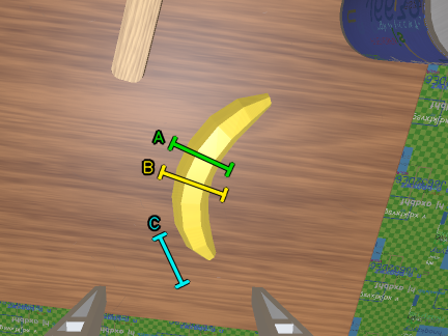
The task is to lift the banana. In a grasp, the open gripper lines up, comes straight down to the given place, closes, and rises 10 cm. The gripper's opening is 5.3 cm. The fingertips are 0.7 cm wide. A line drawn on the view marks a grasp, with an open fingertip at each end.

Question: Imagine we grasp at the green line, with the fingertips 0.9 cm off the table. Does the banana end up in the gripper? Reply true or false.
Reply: true
